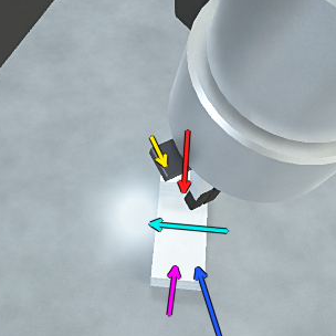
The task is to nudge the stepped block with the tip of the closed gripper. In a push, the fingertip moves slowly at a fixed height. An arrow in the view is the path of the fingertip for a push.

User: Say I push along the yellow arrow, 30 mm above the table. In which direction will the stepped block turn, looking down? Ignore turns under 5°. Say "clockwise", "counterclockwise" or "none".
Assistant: none
